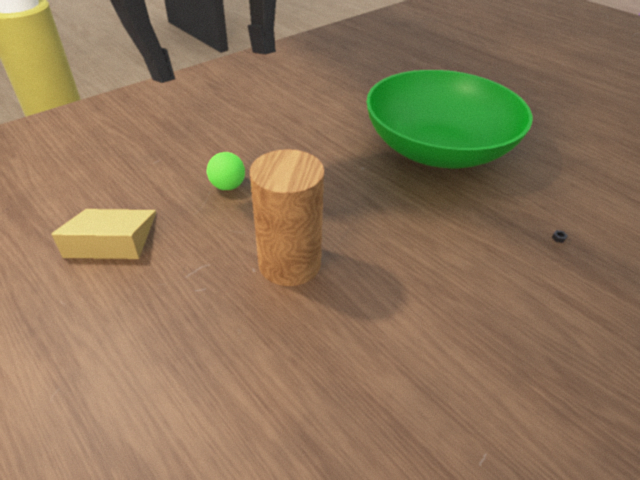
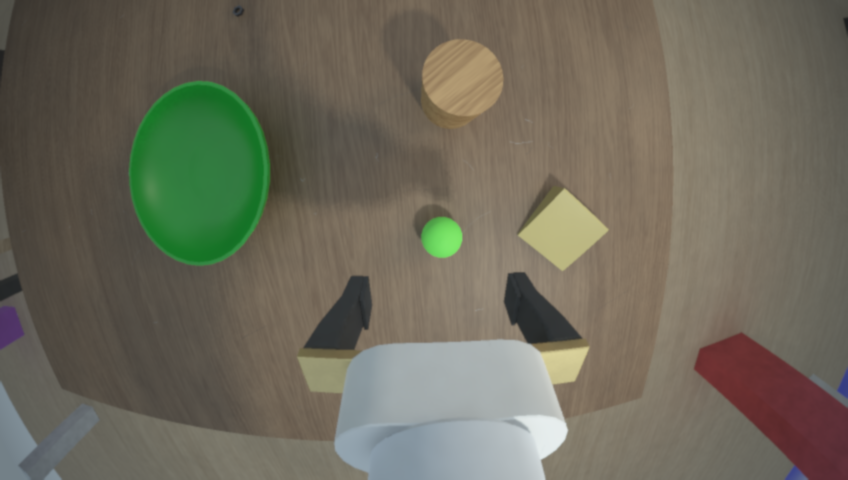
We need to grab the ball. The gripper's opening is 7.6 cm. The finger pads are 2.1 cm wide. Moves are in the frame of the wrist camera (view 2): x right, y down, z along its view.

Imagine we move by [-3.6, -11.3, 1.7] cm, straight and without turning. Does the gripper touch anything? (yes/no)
yes

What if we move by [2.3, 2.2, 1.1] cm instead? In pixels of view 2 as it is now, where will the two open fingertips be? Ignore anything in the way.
[412, 324] and [535, 319]

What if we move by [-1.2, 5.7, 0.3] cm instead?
[354, 381] and [480, 379]

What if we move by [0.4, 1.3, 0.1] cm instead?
[378, 313] and [511, 309]

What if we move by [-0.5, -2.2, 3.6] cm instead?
[371, 250] and [485, 247]
